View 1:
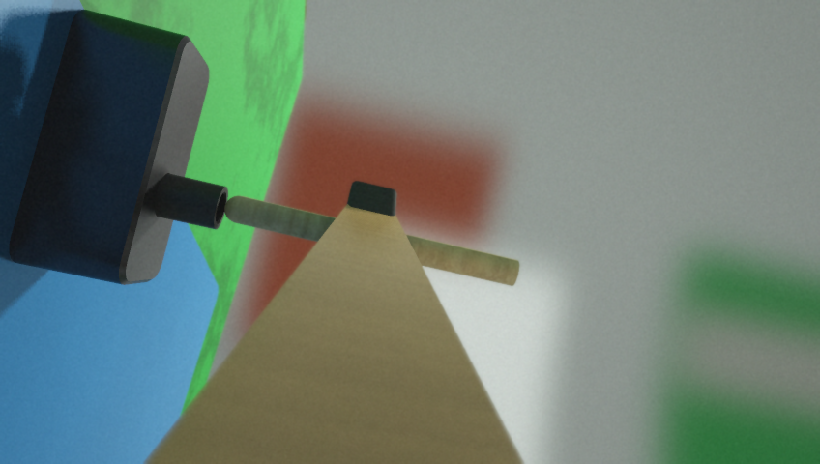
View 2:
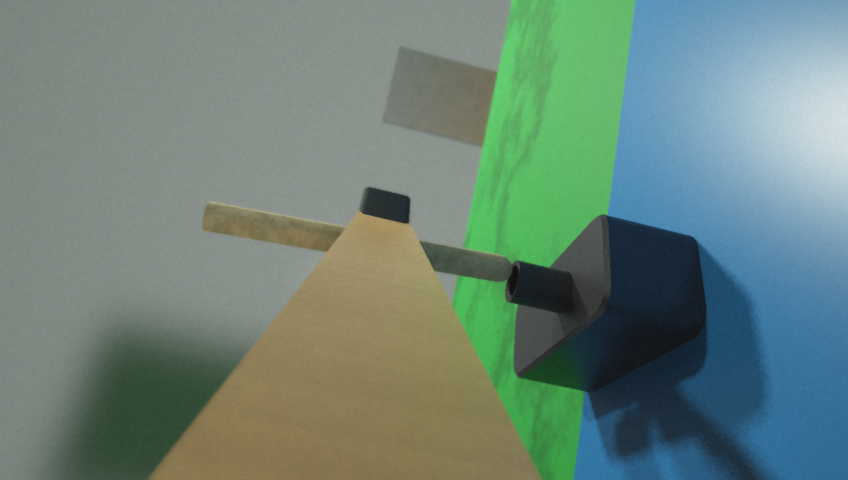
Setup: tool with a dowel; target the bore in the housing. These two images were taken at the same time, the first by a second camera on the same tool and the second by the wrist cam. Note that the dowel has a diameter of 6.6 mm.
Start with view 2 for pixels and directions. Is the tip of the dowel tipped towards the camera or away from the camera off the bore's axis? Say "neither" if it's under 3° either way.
neither
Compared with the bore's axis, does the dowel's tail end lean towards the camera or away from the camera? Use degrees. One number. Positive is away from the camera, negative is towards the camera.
-2
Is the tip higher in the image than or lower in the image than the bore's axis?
higher
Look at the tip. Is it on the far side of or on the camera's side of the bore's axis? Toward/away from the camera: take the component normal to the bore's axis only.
far side
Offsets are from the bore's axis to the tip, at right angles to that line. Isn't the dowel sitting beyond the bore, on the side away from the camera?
Yes
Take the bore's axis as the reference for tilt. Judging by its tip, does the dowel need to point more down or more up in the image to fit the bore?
down
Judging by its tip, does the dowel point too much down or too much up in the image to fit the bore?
up
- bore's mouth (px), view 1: x=221, y=208
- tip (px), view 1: x=225, y=206
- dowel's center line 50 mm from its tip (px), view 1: x=431, y=253
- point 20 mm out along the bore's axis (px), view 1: x=307, y=227
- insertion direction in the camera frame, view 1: [-0.97, -0.22, -0.12]
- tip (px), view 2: x=511, y=270
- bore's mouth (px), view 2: x=512, y=281
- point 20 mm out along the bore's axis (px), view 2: x=430, y=262
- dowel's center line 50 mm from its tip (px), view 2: x=302, y=233
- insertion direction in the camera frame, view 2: [0.97, 0.22, 0.12]
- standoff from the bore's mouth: 0.2 mm
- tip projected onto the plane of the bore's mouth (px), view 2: x=512, y=271
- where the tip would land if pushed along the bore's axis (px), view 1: x=224, y=206
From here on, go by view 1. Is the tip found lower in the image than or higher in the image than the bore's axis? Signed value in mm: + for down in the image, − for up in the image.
-0.6
